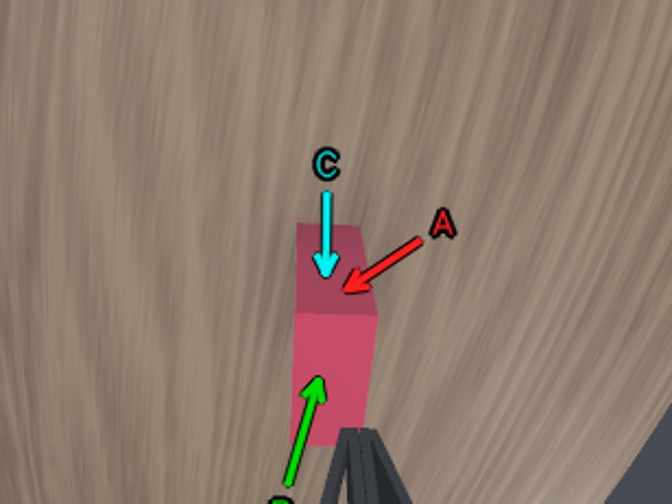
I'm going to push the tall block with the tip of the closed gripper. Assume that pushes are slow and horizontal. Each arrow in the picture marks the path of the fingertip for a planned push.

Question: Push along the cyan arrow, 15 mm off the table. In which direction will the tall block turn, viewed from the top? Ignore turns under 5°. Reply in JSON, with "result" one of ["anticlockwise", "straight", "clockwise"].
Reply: {"result": "straight"}
